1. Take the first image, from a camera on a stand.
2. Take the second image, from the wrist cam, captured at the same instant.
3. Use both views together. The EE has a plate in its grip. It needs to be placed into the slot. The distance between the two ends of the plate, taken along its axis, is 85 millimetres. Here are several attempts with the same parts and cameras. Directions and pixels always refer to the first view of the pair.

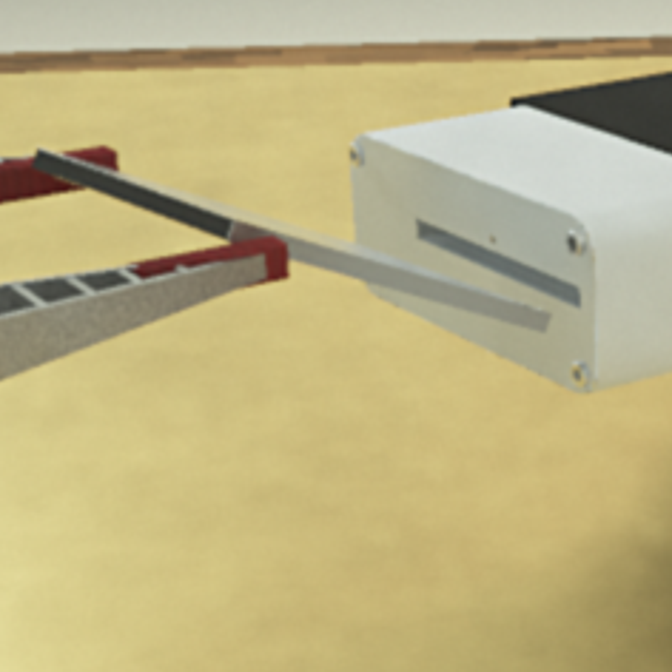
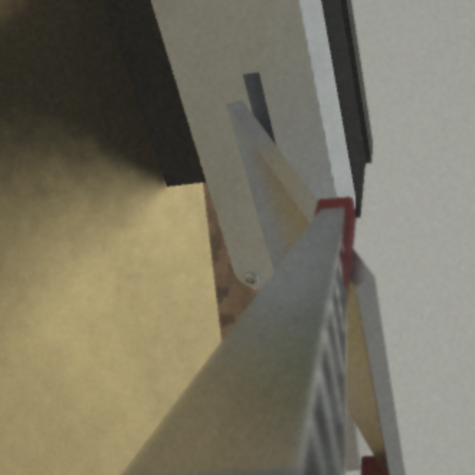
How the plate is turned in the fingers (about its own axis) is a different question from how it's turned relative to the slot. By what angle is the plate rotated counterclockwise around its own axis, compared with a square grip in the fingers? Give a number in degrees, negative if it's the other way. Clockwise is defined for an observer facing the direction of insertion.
+4
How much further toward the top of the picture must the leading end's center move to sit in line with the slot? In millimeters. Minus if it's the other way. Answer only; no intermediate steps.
+3.1
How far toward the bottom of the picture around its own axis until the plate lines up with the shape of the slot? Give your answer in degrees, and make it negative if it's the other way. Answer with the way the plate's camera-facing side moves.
0

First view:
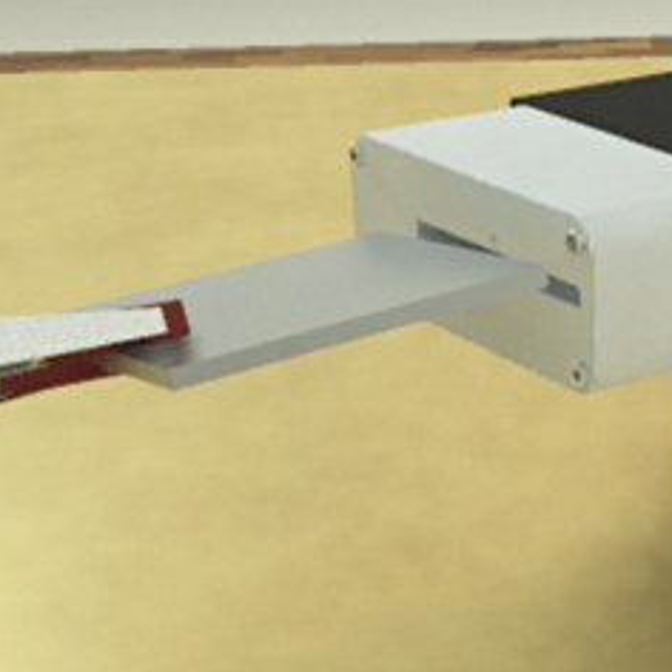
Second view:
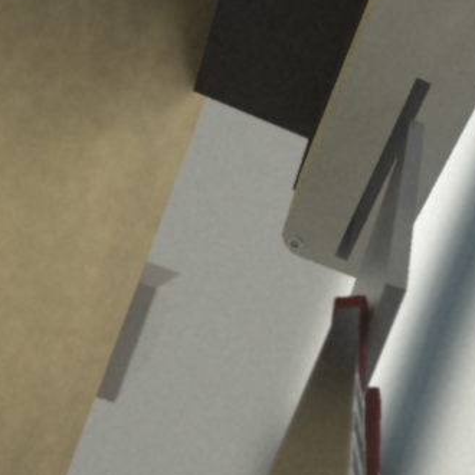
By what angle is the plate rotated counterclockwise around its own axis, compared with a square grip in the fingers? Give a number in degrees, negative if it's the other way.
-23
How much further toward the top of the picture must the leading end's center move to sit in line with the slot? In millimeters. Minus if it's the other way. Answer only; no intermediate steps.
-2.6
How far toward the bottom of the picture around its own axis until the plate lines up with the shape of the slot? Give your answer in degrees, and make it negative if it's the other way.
+6
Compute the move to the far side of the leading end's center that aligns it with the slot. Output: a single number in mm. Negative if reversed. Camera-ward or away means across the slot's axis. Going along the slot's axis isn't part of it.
+8.3

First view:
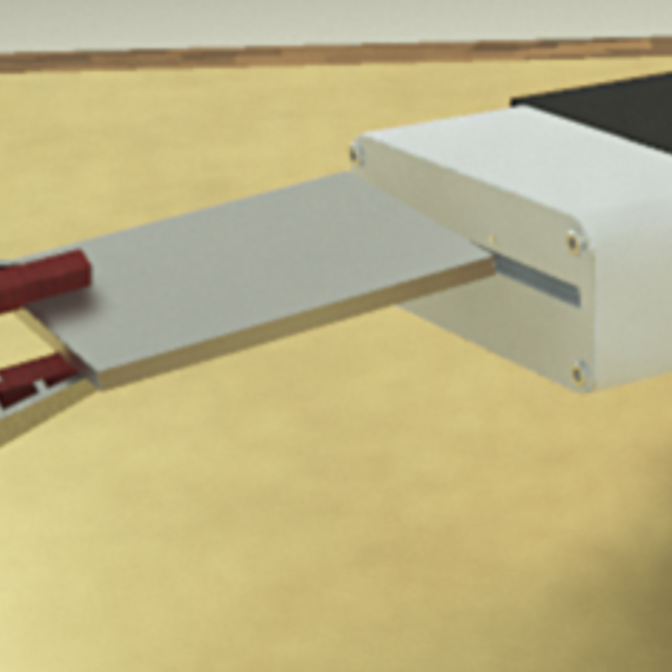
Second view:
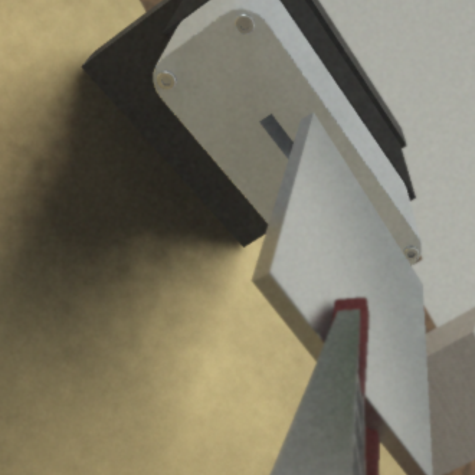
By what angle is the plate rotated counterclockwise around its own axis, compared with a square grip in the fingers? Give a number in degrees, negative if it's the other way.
+24
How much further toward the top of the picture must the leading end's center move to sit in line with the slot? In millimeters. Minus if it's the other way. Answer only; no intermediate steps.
-12.2
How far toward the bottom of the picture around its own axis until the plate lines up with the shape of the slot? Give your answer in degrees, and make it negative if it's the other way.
-3
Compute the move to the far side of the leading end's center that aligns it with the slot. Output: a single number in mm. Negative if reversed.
+5.3

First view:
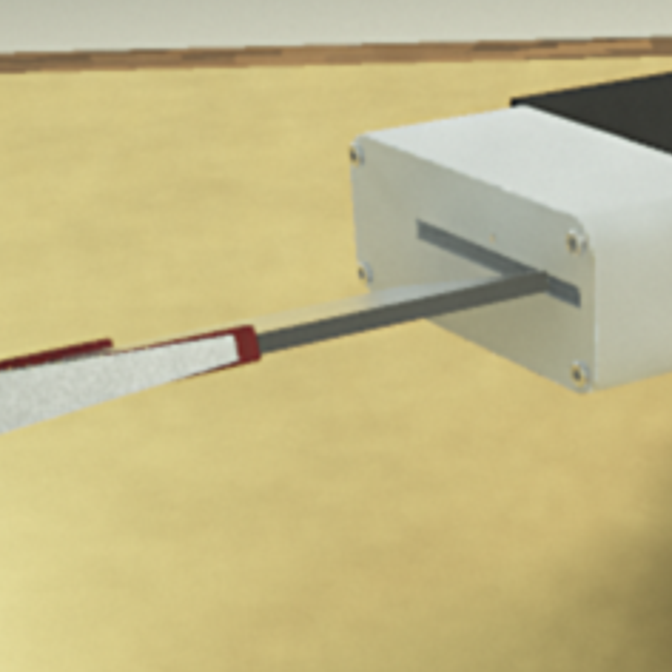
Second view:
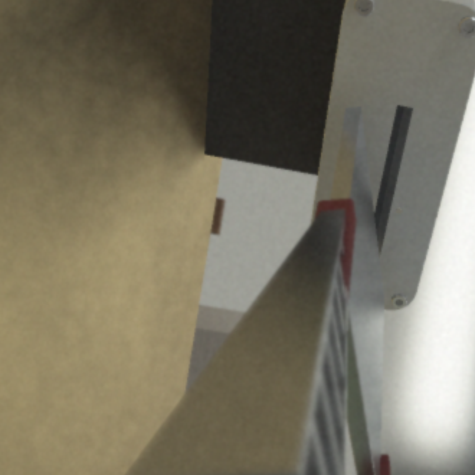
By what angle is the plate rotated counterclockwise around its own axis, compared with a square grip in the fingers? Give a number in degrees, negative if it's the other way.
0
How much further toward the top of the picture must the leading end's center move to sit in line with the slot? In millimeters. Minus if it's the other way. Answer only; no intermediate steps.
+4.7
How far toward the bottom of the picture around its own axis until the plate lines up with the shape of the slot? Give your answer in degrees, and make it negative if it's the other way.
+17
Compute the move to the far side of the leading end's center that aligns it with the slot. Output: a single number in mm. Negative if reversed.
-2.4

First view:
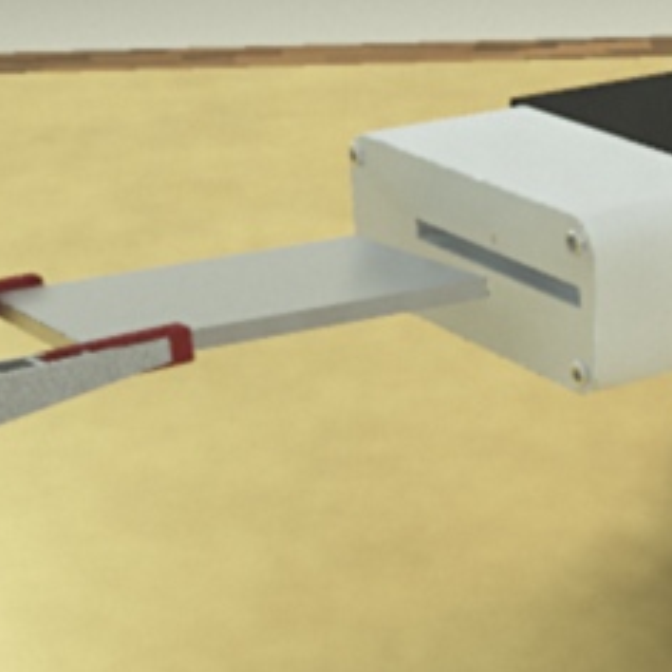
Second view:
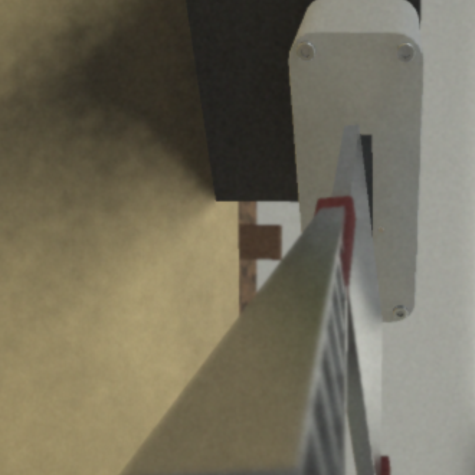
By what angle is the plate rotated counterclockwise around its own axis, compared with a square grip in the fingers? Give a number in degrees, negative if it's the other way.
0
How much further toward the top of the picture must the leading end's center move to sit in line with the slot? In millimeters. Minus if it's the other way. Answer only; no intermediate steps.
-2.8
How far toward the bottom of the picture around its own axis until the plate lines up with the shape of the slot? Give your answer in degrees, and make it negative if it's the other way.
+6
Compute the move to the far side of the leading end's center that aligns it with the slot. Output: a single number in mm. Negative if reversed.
-7.6

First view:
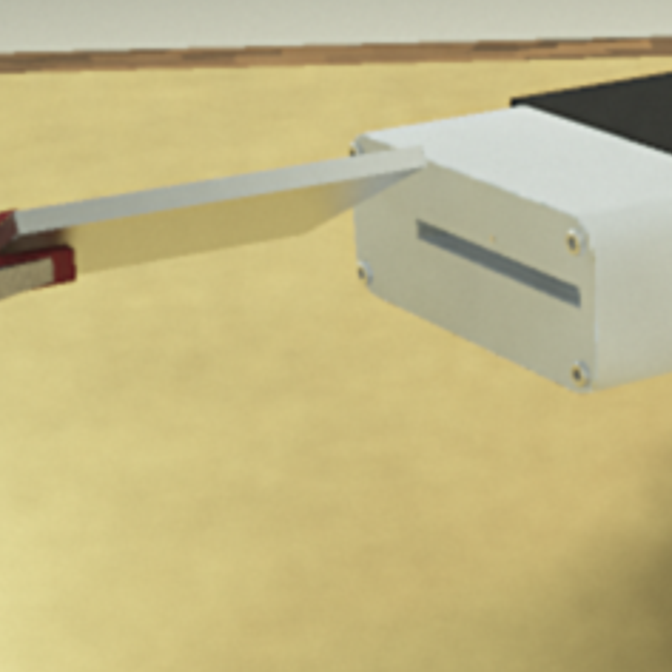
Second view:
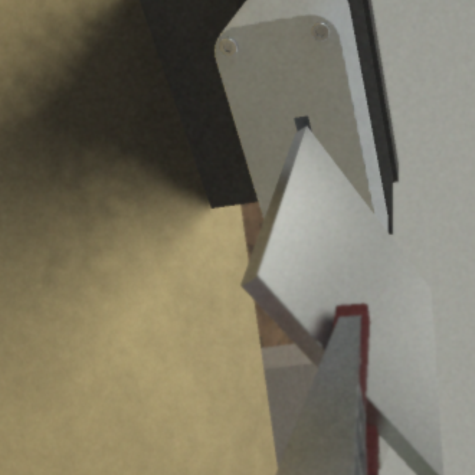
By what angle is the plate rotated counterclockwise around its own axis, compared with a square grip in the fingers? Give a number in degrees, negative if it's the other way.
+29
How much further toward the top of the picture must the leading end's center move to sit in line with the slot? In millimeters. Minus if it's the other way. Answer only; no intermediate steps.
-20.5
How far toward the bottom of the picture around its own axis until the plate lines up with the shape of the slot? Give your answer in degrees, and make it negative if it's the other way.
+25
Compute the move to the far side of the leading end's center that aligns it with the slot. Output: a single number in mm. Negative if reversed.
-2.6
